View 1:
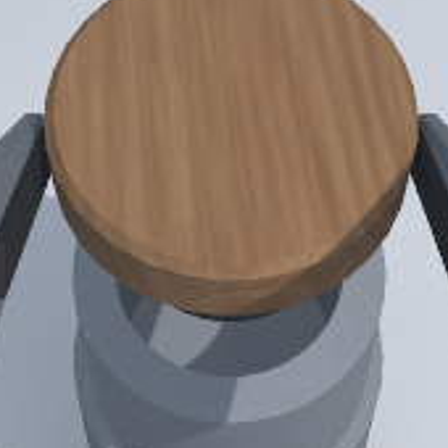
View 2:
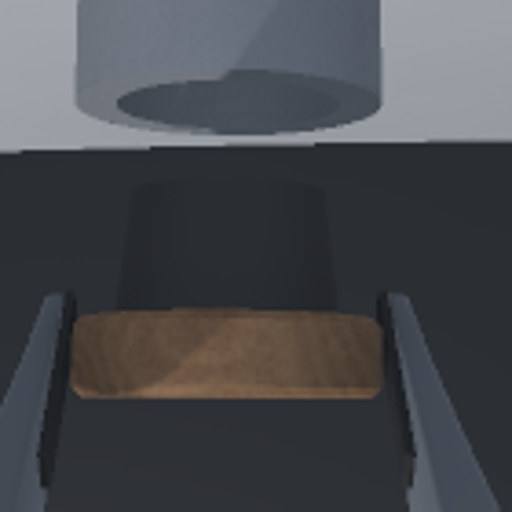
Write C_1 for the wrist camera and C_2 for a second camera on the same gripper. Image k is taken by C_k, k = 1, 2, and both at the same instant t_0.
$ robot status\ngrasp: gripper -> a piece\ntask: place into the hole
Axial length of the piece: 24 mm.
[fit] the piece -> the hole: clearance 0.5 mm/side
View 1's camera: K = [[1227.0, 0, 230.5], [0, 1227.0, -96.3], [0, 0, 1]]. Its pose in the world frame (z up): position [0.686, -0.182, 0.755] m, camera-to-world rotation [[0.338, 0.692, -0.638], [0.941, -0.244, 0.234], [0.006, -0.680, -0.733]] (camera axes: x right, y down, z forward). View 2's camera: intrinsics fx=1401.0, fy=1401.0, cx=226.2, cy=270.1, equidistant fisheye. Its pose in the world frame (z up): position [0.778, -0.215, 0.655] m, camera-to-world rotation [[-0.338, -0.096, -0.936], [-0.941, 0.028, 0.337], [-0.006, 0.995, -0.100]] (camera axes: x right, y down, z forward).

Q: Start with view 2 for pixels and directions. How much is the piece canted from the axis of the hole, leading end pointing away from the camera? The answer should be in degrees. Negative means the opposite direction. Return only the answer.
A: 0
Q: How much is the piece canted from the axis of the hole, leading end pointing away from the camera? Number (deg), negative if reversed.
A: 0
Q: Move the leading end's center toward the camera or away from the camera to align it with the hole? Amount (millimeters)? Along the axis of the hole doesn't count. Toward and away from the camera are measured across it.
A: away, 0.3 mm
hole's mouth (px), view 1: (229, 263)
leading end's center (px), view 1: (229, 221)
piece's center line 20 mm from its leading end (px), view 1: (230, 123)
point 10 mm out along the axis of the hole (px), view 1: (229, 222)
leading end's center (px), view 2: (227, 193)
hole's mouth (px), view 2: (228, 105)
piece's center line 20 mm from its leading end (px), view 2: (226, 360)
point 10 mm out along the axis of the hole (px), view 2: (227, 187)
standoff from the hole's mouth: 10.8 mm
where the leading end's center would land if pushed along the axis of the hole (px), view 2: (228, 105)
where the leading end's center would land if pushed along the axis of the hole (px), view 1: (229, 265)
